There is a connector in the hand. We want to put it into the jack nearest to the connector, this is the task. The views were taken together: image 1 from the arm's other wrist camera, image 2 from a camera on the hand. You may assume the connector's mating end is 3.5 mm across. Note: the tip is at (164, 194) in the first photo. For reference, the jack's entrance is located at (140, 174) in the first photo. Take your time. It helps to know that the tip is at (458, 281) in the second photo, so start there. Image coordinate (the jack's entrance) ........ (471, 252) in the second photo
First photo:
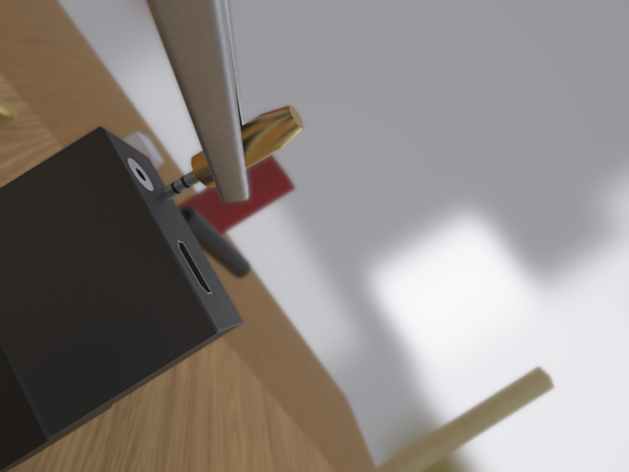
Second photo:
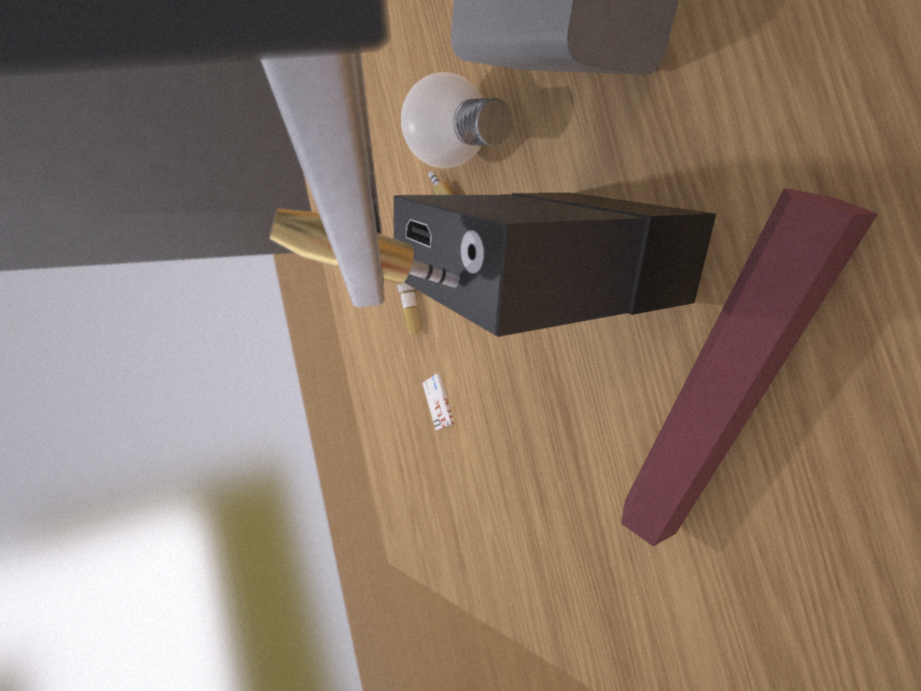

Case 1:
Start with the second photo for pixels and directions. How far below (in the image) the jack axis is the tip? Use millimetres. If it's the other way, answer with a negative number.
6.4

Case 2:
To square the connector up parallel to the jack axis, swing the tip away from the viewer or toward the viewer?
away

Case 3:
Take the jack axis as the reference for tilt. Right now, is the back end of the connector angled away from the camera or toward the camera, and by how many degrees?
Away from the camera, 4.1 degrees

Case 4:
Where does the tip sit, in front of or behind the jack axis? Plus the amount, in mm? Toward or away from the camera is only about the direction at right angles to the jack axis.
6.4 mm behind

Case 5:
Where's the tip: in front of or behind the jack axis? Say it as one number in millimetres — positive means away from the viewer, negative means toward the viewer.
6.4
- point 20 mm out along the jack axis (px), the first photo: (207, 133)
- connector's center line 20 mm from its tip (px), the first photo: (221, 161)
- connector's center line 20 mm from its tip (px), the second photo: (379, 256)
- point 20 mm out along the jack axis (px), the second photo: (390, 258)
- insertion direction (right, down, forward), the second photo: [0.86, -0.16, 0.49]
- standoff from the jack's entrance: 0.6 mm
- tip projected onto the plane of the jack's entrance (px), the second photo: (460, 280)
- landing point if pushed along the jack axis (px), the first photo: (162, 196)
